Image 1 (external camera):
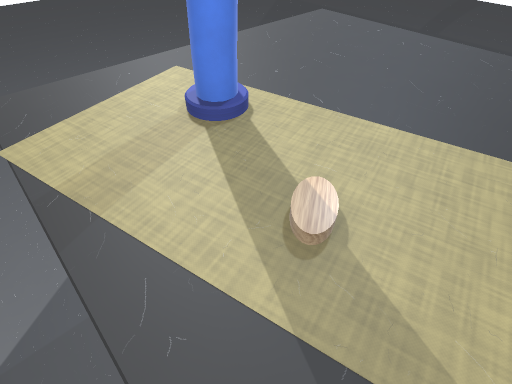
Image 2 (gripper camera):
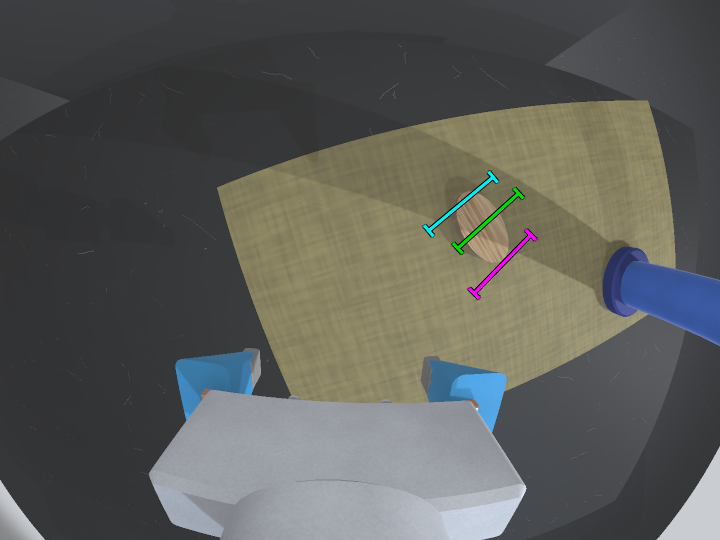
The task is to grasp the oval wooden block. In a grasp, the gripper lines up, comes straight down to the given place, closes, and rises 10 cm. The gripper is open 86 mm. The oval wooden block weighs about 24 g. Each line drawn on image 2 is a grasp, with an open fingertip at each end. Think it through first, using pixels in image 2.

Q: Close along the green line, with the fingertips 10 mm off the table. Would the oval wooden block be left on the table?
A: Open fingertips: (457, 248) and (518, 193)
Way in: clear.
The fingers overlap it by 6 mm from their tips.
Width at the pads: 43 mm
Once gripped, the pads press on it head-on.
Weight: about 24 g
Center of mass: (480, 227), 0 mm horizontally from the middle of where it's gripped
The pads can hold that.
Answer: No.
